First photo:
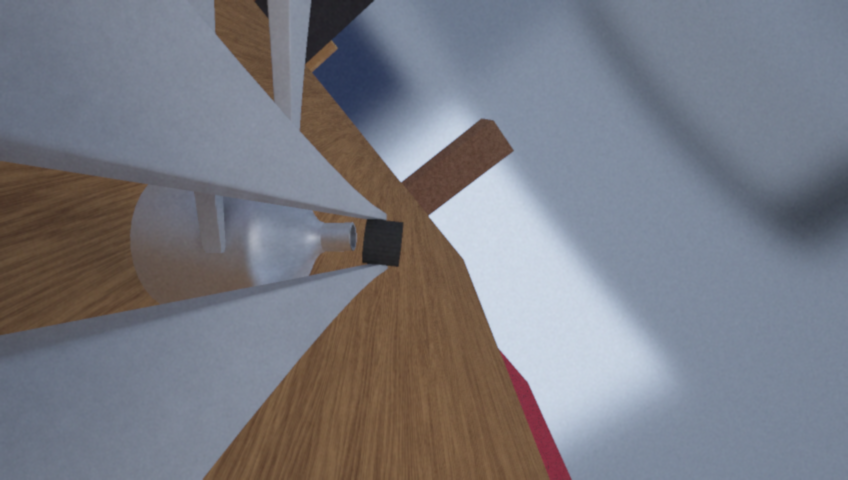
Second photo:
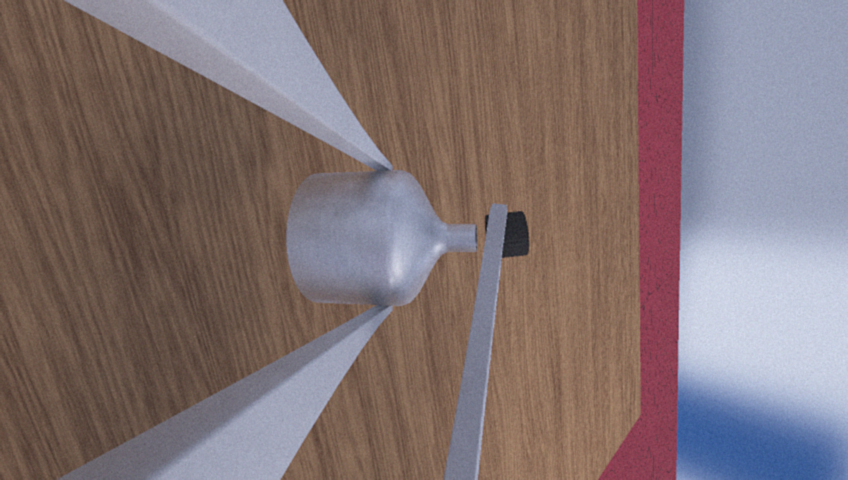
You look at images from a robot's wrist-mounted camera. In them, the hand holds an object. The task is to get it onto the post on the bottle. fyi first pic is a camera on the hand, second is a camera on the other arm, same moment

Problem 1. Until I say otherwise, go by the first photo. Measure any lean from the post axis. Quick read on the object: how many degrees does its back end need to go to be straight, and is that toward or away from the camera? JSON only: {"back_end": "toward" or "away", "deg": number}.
{"back_end": "toward", "deg": 7.2}
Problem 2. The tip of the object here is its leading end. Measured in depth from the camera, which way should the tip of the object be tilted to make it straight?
Away from the camera
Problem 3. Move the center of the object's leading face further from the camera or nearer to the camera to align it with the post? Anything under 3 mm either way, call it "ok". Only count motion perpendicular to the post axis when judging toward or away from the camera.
ok
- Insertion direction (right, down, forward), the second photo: [-0.98, 0.00, 0.21]
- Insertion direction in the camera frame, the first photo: [-1.00, 0.02, 0.05]
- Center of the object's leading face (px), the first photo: (365, 240)
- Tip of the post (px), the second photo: (476, 237)
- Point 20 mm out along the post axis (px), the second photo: (534, 237)
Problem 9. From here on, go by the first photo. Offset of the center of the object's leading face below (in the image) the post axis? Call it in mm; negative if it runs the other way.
1.4
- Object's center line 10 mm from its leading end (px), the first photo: (393, 243)
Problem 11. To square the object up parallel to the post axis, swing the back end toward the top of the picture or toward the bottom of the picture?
Up
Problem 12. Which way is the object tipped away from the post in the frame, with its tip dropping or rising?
rising
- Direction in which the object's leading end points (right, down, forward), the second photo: [-0.99, 0.11, 0.07]
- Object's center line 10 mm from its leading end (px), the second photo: (515, 233)
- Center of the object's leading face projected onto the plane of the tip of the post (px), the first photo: (353, 240)
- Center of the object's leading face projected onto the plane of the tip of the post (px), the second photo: (476, 236)
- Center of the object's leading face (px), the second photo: (488, 236)
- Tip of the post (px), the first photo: (353, 236)
